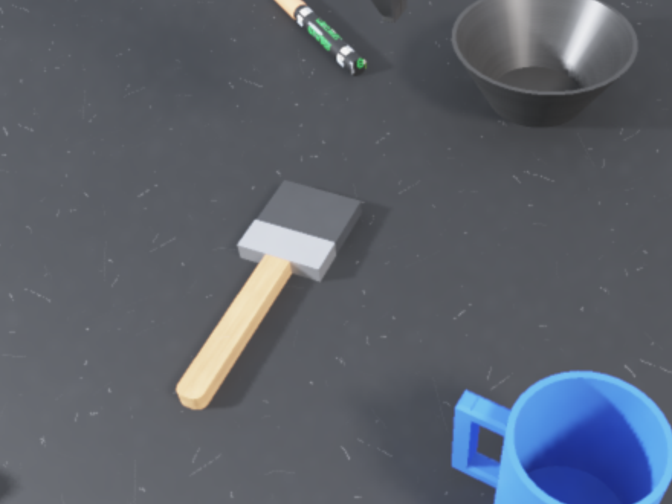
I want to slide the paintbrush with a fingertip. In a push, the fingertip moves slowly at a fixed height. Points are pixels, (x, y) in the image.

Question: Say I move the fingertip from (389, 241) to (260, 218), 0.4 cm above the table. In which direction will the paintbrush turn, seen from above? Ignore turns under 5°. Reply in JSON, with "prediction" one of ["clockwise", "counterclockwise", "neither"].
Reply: {"prediction": "counterclockwise"}
